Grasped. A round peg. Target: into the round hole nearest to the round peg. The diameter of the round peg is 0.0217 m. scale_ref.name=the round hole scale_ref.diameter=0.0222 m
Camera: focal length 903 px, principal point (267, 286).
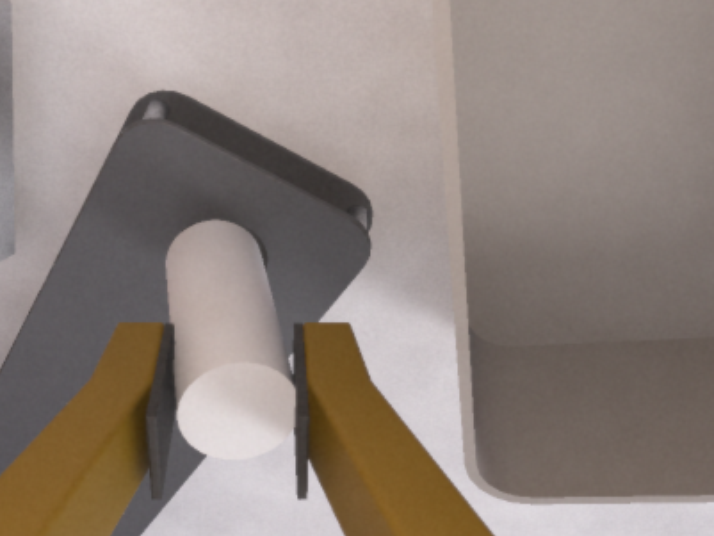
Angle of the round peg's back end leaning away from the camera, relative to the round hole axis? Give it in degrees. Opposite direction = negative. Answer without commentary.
-13

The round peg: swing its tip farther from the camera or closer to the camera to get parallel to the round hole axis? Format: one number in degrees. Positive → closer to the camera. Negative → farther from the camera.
13

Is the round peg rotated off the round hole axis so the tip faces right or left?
Left

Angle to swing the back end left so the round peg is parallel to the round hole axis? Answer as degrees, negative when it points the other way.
12

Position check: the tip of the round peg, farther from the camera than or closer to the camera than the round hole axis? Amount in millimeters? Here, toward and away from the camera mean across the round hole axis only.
Closer, 3.4 mm

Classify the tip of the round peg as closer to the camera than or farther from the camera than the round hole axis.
Closer
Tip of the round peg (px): (213, 263)
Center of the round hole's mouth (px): (220, 256)
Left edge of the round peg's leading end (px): (166, 255)
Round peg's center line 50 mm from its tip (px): (236, 399)
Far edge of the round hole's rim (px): (212, 290)
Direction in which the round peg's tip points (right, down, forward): [-0.13, -0.51, 0.85]
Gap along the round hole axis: 7.1 mm
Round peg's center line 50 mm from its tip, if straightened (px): (169, 432)
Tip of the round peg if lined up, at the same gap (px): (216, 275)
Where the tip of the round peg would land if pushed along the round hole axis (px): (218, 243)
